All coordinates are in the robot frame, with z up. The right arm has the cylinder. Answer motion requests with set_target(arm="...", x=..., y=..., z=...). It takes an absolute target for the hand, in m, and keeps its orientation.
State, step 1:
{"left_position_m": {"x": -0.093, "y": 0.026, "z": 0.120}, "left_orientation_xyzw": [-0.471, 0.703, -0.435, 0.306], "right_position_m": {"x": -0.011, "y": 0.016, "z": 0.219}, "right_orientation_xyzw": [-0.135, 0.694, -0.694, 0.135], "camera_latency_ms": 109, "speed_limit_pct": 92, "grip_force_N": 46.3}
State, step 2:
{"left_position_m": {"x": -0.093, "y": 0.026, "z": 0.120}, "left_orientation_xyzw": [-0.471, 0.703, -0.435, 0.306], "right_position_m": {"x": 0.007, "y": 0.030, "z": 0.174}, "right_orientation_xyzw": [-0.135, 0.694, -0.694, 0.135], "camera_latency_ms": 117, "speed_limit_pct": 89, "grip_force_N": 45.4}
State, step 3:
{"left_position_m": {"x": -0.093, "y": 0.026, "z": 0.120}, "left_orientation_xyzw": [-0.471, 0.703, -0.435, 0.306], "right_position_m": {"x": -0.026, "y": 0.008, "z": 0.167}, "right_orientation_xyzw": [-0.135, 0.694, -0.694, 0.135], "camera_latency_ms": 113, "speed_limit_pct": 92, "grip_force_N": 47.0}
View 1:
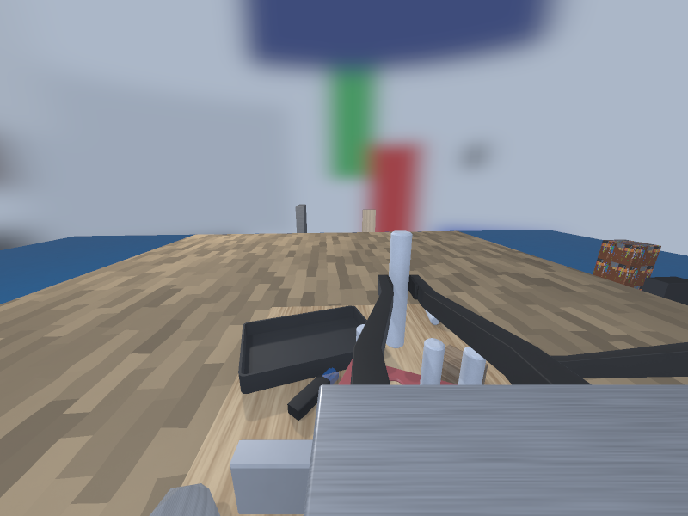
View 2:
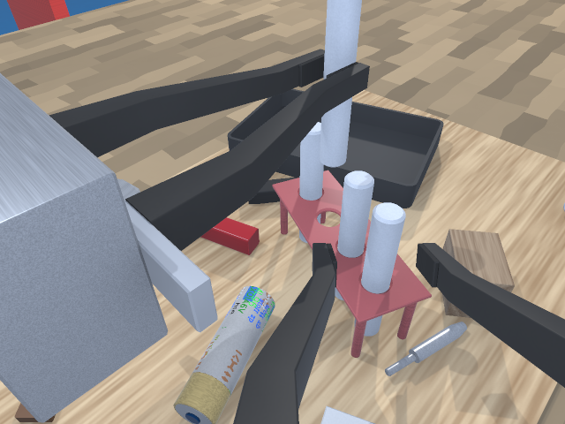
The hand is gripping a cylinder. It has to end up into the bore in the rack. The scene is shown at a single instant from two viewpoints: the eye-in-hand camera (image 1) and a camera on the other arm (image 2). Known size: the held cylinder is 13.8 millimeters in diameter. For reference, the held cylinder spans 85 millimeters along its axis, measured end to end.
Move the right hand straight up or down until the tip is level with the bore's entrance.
set_target(arm="right", x=-0.026, y=0.008, z=0.130)

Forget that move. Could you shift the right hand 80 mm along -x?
set_target(arm="right", x=-0.106, y=0.008, z=0.167)

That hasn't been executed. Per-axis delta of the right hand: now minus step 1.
{"x": -0.015, "y": -0.008, "z": -0.052}

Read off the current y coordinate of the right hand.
0.008
